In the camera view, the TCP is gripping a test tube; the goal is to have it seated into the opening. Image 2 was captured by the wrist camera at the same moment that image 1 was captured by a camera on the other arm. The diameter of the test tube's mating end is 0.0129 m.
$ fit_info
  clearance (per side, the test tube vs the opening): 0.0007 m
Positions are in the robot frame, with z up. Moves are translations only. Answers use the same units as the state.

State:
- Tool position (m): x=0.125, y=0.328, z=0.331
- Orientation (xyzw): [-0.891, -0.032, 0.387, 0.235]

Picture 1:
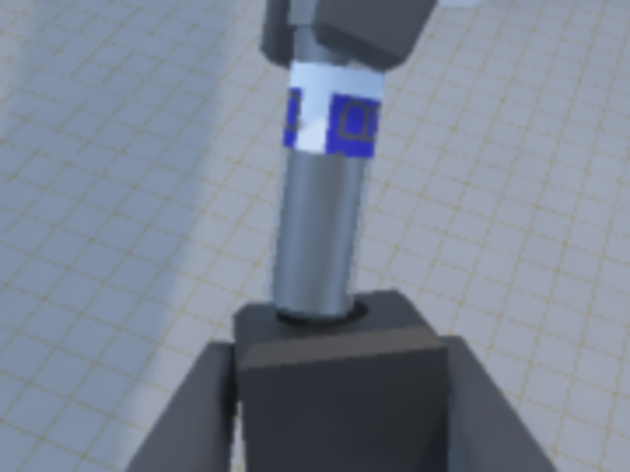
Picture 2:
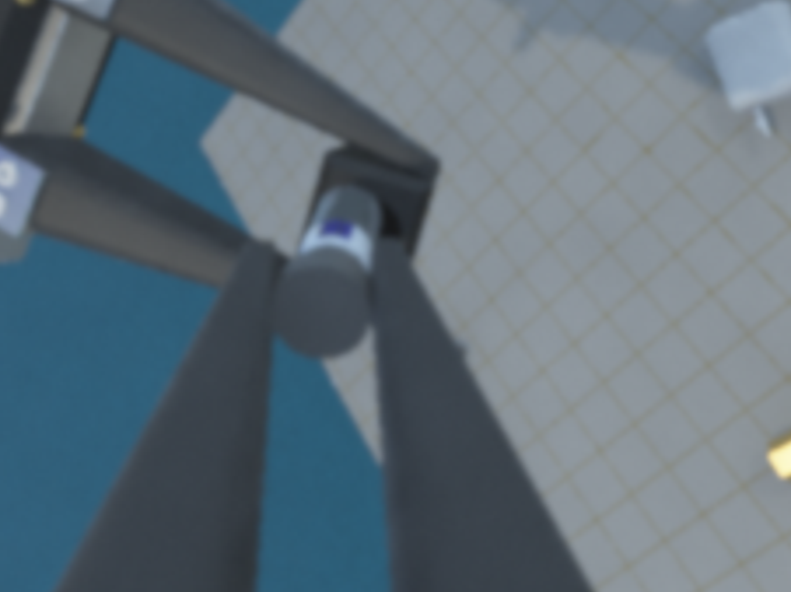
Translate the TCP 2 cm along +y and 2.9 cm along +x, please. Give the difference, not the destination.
x=0.029, y=0.020, z=0.000
